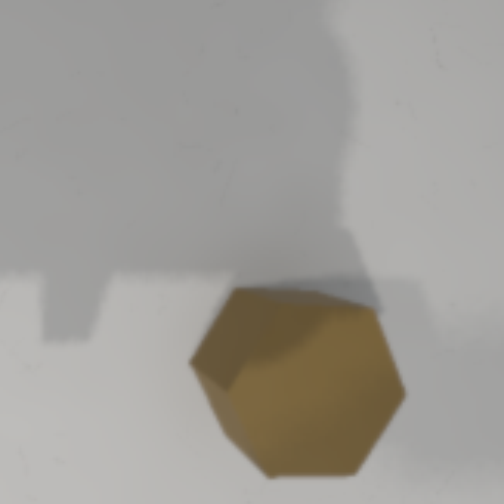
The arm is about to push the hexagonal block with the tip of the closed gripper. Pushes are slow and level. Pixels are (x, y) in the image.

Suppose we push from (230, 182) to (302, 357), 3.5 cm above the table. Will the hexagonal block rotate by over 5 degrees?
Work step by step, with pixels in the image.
In the image, it goes mostly down.
The center of mass is at (294, 377). Projected to the push's height, it's at (311, 387).
The push's line passes through the center of mass.
Pushing down, through the center of mass, slides it with almost no turn.
Answer: No
